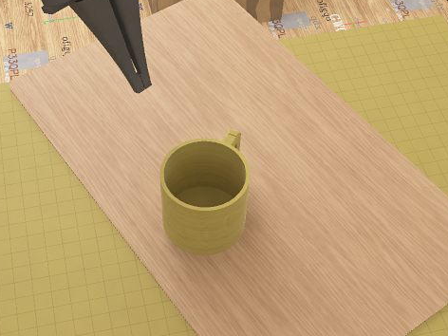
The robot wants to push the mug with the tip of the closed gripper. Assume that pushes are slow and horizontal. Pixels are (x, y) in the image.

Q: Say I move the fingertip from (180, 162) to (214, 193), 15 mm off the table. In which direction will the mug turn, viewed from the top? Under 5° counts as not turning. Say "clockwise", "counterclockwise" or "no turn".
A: clockwise
